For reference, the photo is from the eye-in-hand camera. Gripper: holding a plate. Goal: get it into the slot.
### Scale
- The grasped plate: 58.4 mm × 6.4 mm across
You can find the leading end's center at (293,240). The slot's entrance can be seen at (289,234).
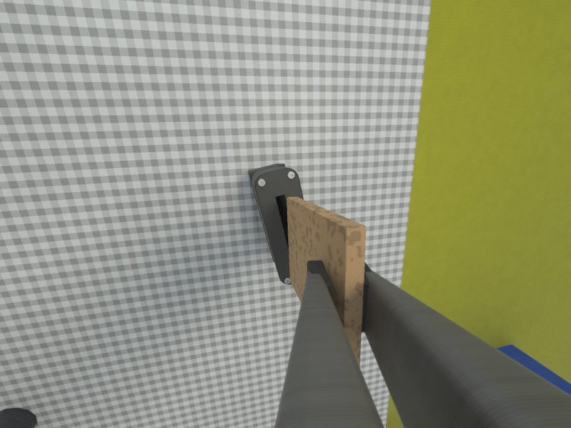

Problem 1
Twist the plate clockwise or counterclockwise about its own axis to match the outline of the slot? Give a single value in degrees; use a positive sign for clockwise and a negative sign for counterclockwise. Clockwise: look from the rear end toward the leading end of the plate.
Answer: -11.3

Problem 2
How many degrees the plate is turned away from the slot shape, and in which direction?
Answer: 11.3° clockwise

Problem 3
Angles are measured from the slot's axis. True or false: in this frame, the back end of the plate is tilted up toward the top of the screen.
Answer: True

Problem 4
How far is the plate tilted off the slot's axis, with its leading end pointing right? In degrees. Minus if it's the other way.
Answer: -1.9

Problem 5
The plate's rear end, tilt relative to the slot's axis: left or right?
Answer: Right
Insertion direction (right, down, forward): [-0.19, -0.24, 0.95]
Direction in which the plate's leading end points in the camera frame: [-0.22, -0.20, 0.95]
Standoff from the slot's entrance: 12 mm
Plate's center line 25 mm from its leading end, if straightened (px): (303,256)
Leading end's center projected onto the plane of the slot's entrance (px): (289,234)
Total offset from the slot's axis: 0 mm
